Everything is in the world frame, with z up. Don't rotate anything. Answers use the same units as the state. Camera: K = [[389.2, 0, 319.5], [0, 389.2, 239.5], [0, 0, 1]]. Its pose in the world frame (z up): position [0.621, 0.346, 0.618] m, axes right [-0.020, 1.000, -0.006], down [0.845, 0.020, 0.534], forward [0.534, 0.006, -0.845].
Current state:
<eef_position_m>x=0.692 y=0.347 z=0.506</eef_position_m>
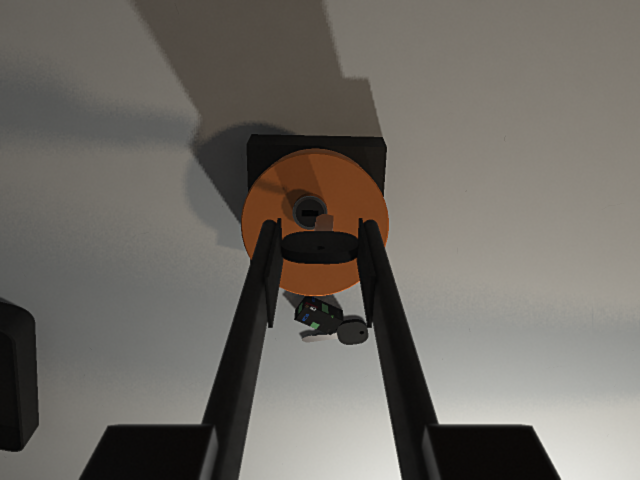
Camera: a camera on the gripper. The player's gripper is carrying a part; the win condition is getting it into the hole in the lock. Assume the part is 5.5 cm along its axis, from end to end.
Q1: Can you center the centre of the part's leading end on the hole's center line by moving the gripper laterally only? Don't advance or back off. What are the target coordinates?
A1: x=0.694 y=0.340 z=0.507
